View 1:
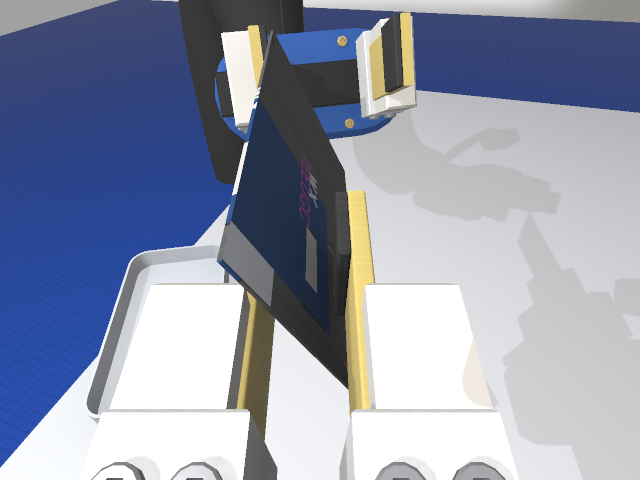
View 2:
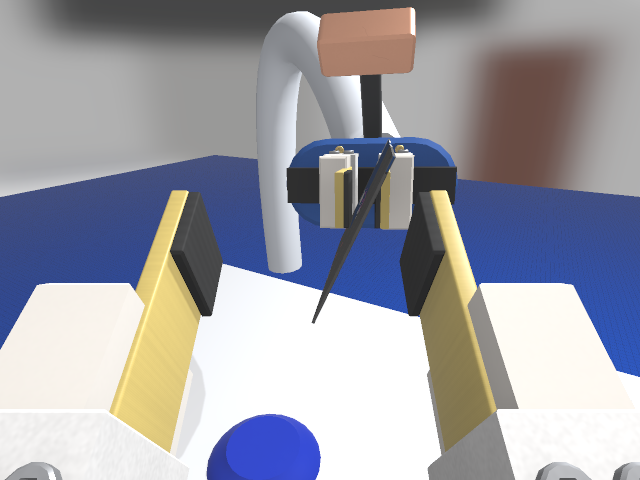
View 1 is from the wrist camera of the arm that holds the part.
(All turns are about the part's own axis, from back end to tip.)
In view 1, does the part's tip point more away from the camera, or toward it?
Away
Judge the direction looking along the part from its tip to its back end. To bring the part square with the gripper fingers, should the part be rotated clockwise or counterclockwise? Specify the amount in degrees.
Counterclockwise, 25°
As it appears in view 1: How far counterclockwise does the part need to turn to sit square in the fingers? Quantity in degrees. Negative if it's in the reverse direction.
-25
